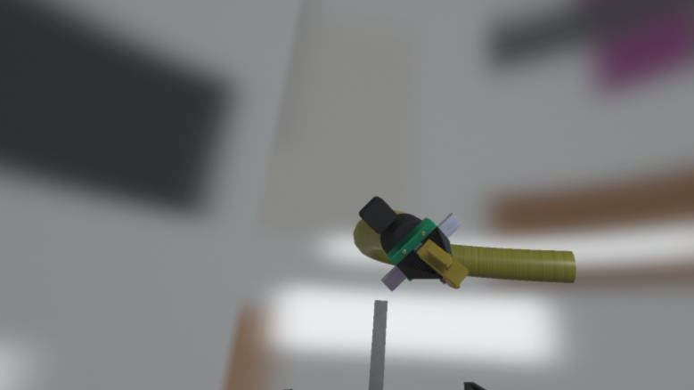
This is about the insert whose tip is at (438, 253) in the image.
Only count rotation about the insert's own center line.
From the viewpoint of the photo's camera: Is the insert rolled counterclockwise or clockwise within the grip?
Counterclockwise
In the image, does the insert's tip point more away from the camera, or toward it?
Toward
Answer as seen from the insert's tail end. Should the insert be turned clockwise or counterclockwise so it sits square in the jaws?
Counterclockwise
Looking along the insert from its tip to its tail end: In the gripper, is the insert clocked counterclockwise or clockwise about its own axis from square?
Counterclockwise
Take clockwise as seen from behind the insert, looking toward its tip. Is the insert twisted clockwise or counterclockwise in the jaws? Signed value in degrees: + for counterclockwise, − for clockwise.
-6
